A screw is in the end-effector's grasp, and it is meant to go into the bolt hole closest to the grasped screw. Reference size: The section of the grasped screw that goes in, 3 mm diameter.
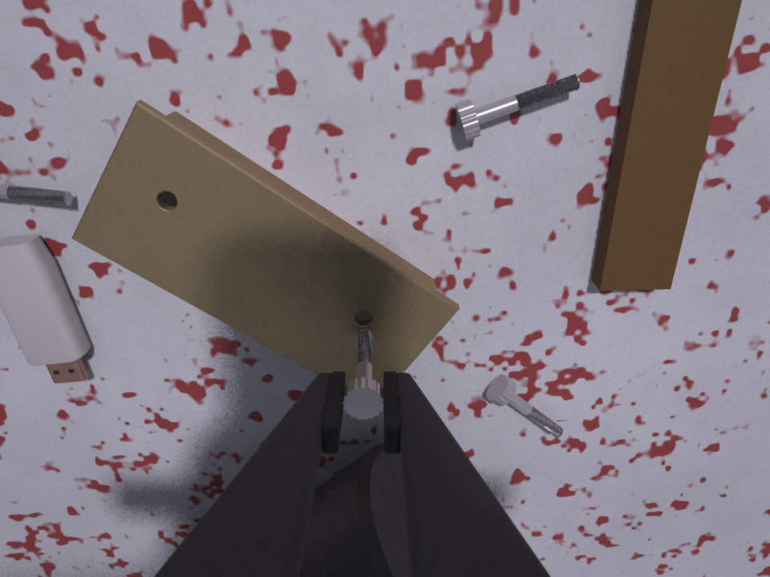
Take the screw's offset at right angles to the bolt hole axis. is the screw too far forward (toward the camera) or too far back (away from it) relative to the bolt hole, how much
too far back, 4 mm
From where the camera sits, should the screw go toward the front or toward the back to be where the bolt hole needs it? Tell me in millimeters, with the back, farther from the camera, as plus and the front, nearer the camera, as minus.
-4 mm
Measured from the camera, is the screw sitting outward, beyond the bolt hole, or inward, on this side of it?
Outward
